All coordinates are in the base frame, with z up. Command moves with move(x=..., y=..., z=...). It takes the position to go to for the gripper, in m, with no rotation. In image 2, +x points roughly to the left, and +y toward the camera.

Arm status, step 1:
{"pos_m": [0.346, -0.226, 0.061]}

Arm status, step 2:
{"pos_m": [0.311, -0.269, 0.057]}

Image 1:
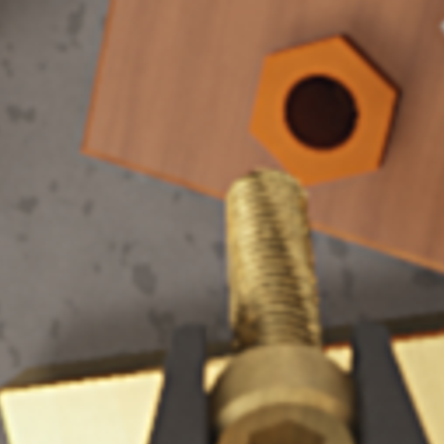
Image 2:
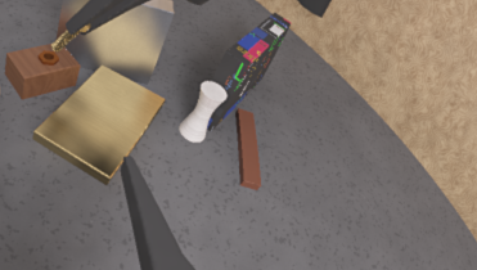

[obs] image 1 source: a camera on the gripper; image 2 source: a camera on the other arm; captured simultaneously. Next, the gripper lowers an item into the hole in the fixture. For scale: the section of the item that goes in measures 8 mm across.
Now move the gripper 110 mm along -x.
move(x=0.201, y=-0.269, z=0.057)

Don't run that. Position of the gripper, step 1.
[0.346, -0.226, 0.061]
